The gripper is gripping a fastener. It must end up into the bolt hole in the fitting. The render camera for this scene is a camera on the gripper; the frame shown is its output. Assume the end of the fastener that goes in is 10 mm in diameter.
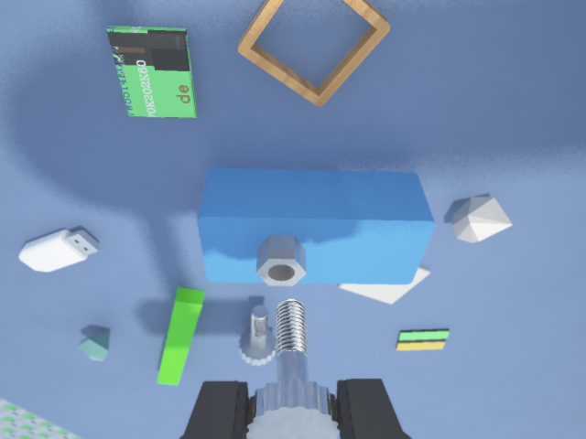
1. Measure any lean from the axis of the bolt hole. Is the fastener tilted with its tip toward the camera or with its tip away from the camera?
It's tilted 11° with its tip away from the camera.

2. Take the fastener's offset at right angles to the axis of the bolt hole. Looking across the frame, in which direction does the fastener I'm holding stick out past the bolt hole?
To the right.

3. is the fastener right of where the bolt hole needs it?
yes

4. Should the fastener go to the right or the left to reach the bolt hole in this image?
The left

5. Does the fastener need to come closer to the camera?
No.

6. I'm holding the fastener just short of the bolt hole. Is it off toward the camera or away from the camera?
It's off toward the camera.
